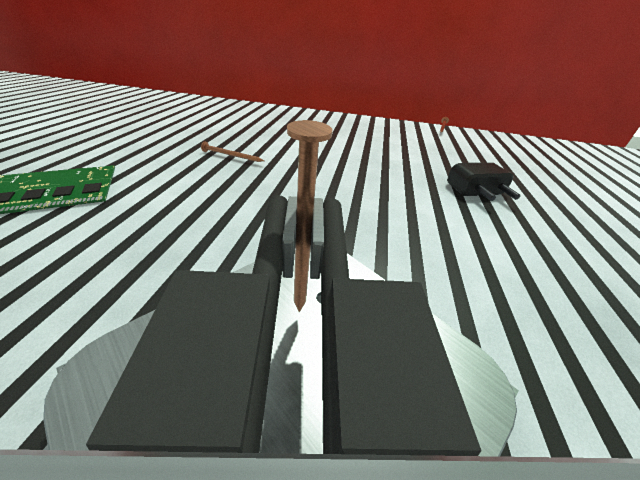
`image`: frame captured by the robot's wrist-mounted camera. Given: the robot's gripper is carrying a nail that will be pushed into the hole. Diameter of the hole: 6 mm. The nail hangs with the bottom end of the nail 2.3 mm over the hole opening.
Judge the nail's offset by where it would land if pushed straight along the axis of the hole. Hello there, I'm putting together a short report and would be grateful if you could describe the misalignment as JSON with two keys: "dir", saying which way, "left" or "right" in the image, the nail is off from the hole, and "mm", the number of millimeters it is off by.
{"dir": "left", "mm": 7.9}
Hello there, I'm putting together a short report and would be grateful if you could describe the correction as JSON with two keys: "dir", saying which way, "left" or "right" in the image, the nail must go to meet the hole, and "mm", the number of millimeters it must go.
{"dir": "right", "mm": 7.9}
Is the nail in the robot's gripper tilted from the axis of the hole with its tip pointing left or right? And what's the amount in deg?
1° left
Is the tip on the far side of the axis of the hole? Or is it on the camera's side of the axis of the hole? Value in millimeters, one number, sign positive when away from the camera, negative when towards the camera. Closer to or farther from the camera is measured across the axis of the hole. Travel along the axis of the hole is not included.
-8.4
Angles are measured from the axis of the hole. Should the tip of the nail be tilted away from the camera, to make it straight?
No
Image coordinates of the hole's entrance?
[325, 297]
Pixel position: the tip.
[299, 311]
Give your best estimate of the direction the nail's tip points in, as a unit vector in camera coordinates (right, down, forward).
[-0.08, 0.76, 0.65]
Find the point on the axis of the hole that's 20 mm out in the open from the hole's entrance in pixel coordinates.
[330, 252]
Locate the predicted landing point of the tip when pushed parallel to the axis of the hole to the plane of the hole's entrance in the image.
[299, 316]
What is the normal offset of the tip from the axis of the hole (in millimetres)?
11.5
